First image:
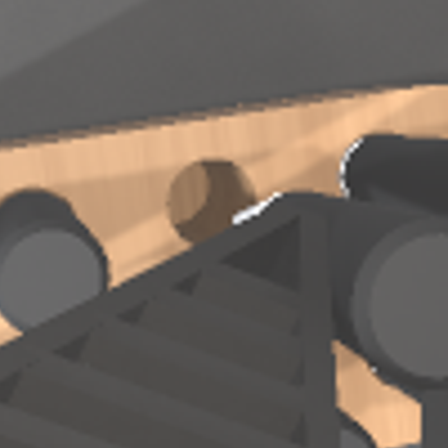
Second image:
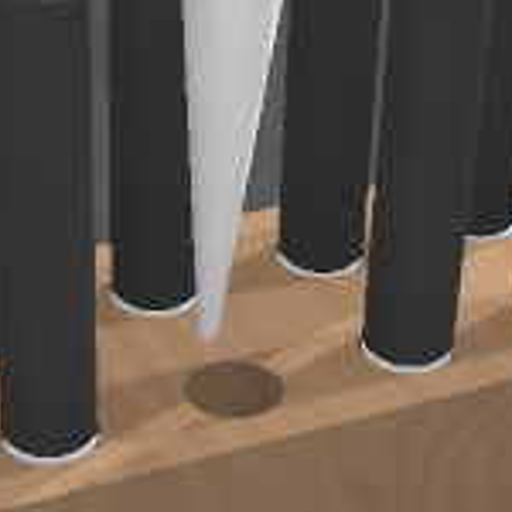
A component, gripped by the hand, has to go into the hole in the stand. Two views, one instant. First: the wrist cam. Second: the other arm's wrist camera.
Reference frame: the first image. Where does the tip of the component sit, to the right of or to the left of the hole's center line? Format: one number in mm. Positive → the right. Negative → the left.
3
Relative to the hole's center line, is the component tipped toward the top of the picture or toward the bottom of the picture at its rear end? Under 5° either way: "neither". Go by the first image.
neither
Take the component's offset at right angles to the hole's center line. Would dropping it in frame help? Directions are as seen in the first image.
No
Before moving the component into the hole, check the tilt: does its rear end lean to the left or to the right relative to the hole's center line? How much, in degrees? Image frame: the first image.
2° left
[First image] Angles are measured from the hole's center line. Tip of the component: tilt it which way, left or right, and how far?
2° to the left
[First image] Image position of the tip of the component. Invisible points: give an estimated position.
[241, 221]
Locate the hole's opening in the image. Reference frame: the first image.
[212, 203]
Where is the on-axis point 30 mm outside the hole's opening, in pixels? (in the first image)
[249, 218]
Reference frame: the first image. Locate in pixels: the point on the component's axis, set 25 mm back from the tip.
[269, 233]
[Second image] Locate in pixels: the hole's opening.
[233, 389]
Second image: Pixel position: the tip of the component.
[207, 334]
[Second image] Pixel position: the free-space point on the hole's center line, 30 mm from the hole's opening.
[241, 167]
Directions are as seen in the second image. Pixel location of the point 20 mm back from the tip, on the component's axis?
[218, 186]
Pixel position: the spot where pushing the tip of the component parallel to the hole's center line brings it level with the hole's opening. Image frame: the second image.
[206, 383]
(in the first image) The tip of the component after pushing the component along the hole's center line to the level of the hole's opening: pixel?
[233, 217]
